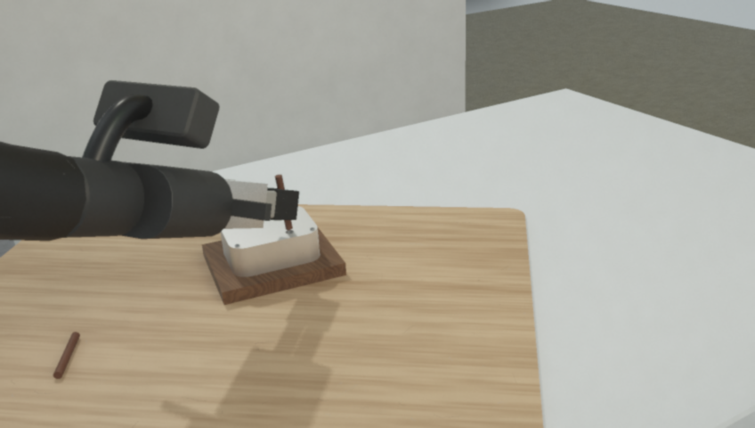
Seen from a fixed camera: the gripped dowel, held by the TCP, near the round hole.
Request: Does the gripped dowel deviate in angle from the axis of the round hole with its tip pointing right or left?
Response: right
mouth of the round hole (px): [289, 231]
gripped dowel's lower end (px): [289, 228]
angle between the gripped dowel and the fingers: 61°
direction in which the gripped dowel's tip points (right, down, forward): [0.12, 0.87, 0.47]
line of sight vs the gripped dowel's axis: 62°
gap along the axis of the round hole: 3 mm
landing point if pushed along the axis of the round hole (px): [289, 231]
